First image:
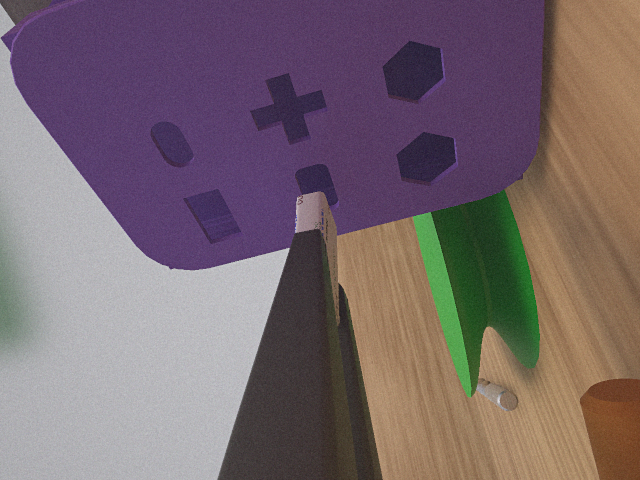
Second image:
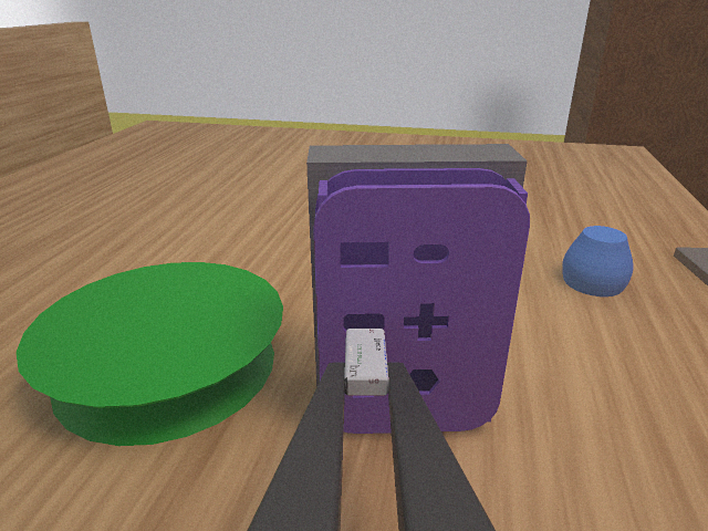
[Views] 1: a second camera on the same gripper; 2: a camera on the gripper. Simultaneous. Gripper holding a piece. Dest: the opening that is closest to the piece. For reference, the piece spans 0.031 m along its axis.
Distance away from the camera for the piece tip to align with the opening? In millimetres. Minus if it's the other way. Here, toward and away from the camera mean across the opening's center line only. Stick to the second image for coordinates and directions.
+1
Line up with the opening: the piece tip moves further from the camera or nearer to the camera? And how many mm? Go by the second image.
further, 1 mm
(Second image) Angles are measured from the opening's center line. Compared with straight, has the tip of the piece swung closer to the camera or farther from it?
farther
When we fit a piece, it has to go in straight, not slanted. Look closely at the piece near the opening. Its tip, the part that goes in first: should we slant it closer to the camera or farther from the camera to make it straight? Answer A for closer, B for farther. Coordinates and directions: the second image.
A
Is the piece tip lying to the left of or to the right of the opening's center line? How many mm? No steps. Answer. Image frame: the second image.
0 mm
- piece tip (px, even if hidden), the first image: (317, 212)
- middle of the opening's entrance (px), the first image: (317, 190)
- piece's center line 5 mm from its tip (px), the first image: (317, 225)
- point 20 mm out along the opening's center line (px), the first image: (322, 240)
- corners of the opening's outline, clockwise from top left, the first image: (292, 170), (325, 161), (341, 207), (310, 215)
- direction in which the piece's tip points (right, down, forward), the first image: [0.00, -0.71, 0.70]
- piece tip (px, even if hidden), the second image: (365, 336)
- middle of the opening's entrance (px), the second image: (364, 323)
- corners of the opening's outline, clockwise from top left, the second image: (343, 314), (384, 313), (384, 332), (343, 333)
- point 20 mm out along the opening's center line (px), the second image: (366, 355)
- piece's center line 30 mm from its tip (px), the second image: (366, 384)
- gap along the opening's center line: 9 mm
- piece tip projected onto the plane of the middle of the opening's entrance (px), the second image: (364, 322)
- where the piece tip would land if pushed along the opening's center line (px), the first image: (315, 190)
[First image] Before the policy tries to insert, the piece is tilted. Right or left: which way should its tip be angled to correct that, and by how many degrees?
Left, 4 degrees
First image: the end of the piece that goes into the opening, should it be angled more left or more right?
left
